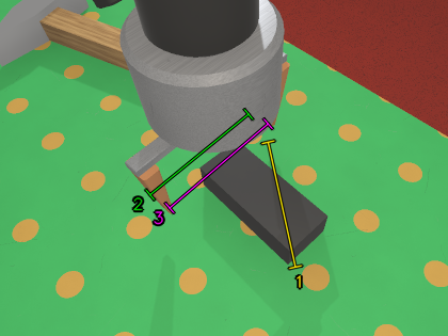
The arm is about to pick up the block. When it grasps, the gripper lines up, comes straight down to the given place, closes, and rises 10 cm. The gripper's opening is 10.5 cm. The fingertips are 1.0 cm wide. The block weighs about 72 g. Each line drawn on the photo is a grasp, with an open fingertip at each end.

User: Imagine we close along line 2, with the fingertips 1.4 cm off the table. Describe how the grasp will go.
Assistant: The fingers miss it, and close on air.
